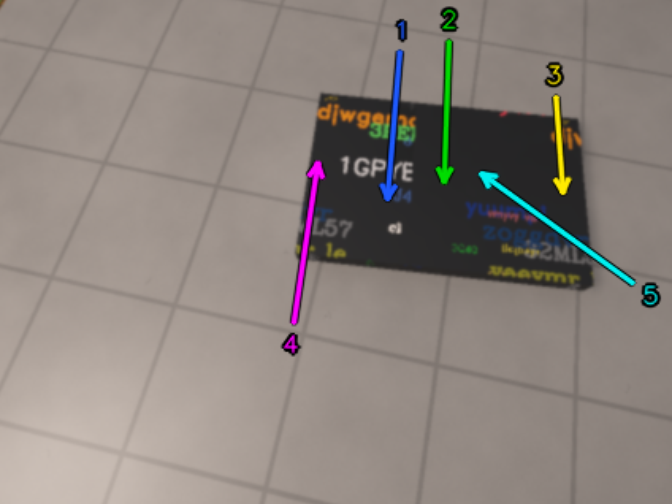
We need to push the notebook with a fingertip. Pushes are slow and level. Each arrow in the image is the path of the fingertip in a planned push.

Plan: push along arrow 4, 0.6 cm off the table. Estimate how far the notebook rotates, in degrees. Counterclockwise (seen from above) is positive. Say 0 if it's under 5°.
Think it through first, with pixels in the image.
The push goes from (294, 322) to (317, 163).
In the image, it goes mostly up.
The center of mass is at (443, 185).
The push's line passes left of the center of mass.
Pushing up, left of the center of mass, turns it clockwise.
Answer: -32
